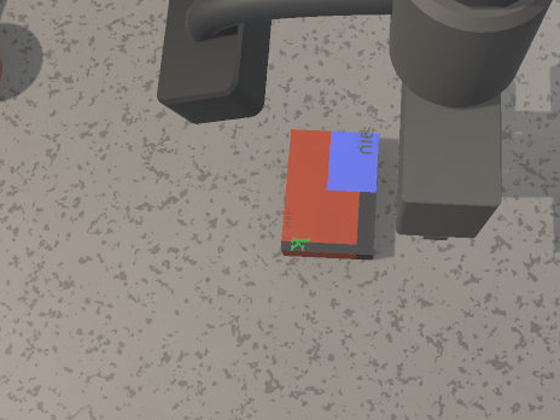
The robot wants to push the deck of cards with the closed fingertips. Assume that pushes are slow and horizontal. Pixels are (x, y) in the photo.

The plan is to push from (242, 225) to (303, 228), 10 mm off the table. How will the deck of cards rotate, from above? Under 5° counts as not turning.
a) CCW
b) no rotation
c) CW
a
